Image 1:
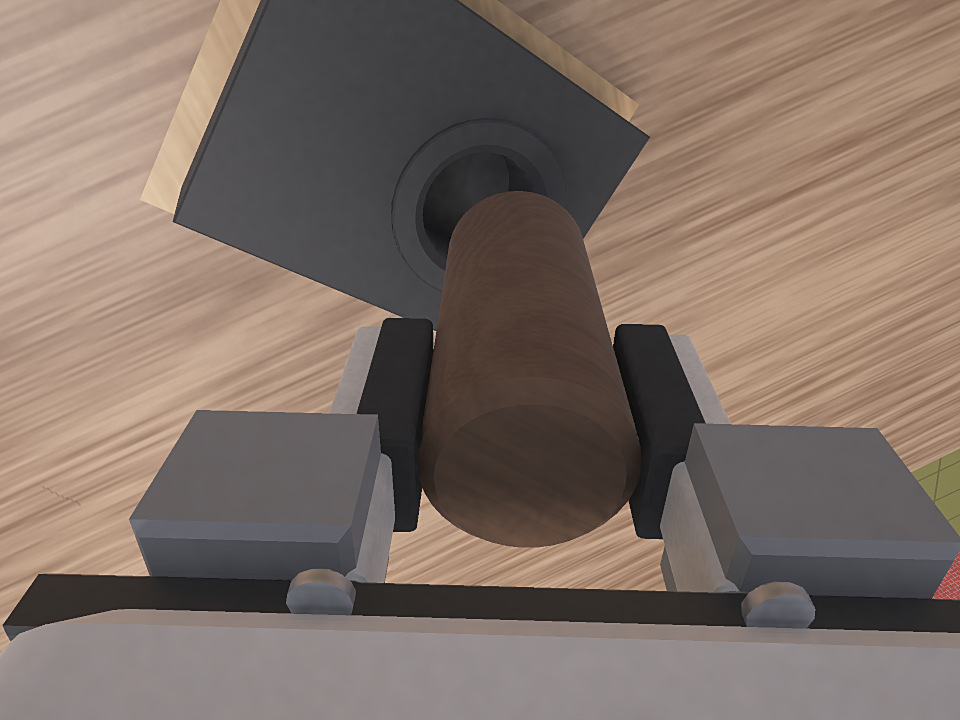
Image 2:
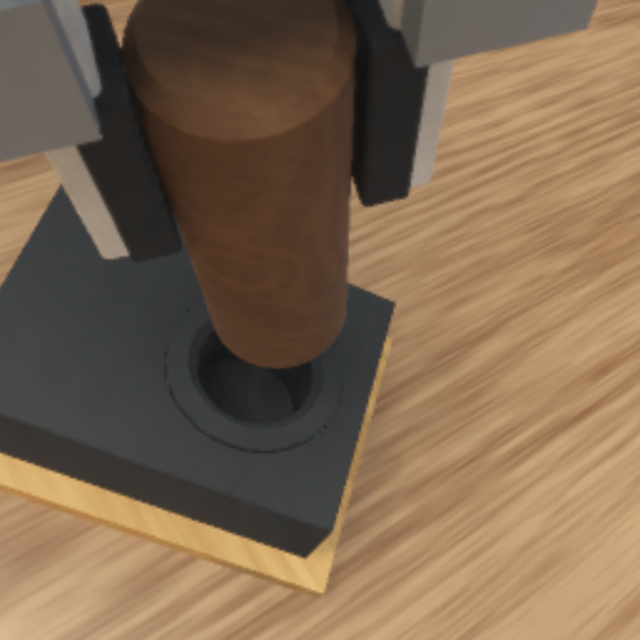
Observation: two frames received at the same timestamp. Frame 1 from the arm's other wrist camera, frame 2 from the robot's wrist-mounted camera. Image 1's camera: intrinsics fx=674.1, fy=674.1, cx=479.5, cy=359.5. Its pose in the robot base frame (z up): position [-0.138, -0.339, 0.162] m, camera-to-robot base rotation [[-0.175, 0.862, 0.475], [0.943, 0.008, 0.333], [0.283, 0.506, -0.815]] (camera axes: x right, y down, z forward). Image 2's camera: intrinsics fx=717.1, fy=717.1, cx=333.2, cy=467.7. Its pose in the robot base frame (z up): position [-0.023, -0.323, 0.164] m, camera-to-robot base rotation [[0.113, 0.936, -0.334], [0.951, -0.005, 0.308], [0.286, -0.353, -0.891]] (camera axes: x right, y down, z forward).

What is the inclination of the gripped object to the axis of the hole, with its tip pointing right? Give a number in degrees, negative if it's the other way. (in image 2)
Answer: 14

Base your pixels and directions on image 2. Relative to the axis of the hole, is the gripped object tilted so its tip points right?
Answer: yes

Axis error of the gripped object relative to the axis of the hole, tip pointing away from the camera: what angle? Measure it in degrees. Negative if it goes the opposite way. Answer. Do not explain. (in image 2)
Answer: 11
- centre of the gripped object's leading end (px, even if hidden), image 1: [515, 252]
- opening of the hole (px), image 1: [483, 215]
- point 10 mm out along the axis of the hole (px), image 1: [497, 231]
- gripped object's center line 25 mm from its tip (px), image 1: [519, 318]
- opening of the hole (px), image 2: [257, 365]
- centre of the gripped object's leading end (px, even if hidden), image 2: [279, 310]
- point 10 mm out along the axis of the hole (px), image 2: [267, 341]
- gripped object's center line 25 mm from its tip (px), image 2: [267, 232]
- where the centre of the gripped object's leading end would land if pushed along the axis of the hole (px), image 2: [257, 365]
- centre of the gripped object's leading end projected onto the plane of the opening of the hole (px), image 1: [482, 214]

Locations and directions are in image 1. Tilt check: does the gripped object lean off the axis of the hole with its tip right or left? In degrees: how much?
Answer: 18° right

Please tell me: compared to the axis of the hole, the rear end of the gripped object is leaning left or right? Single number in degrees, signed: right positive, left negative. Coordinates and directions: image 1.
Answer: -18
